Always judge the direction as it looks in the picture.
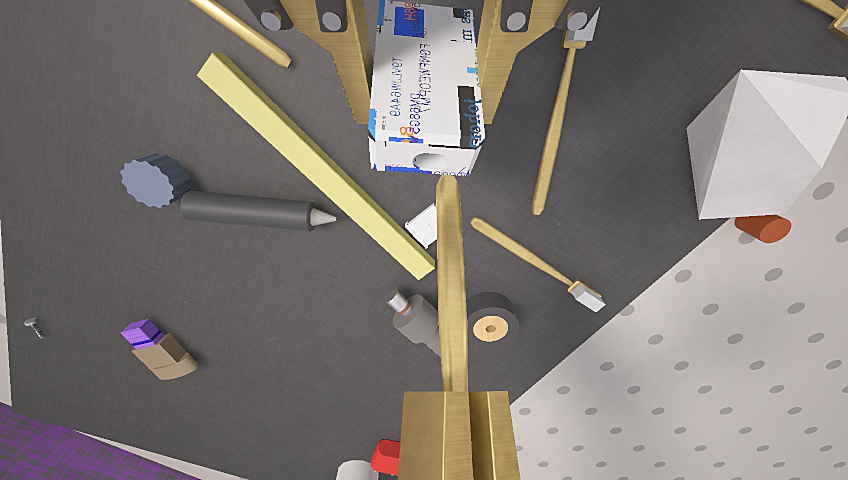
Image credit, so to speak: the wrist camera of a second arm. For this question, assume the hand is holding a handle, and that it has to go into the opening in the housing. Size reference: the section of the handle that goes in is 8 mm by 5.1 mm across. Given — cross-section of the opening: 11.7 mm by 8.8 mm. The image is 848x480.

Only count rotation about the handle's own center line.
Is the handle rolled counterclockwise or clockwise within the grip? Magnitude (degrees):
counterclockwise, 20°
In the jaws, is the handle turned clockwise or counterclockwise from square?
counterclockwise
